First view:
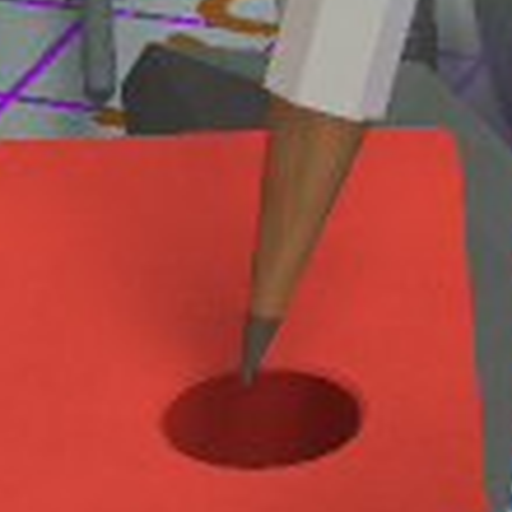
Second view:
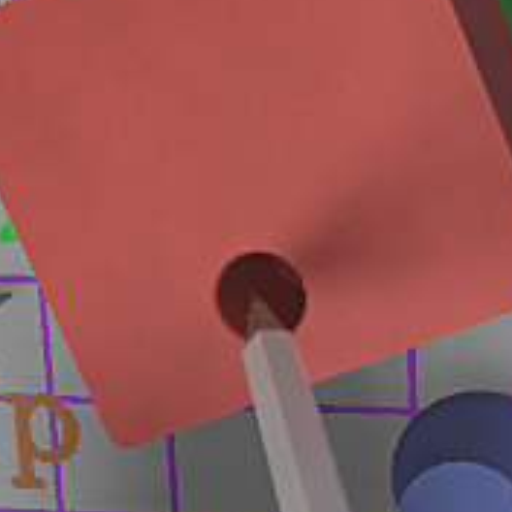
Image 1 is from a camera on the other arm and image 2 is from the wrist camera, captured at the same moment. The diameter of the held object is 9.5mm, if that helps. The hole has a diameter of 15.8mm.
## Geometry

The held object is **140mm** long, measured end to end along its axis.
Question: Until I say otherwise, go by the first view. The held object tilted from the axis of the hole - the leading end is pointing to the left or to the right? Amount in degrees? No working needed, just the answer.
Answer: 18 degrees left
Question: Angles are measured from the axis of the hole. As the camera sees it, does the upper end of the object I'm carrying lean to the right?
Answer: Yes
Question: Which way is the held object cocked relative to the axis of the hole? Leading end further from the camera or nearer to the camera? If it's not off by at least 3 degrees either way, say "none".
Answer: nearer
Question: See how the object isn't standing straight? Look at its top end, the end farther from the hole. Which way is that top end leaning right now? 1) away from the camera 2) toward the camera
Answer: 1
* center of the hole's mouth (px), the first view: [260, 413]
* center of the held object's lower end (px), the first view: [244, 381]
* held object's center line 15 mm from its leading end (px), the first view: [295, 199]
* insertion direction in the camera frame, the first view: [0.04, 0.84, 0.54]
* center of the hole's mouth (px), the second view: [260, 297]
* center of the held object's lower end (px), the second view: [254, 295]
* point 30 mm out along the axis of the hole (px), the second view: [208, 345]
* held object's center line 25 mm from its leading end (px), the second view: [273, 360]
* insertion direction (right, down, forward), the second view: [0.21, -0.26, 0.94]
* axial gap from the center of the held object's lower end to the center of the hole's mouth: 2.8 mm
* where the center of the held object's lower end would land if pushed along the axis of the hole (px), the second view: [258, 291]
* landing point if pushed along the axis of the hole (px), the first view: [246, 412]
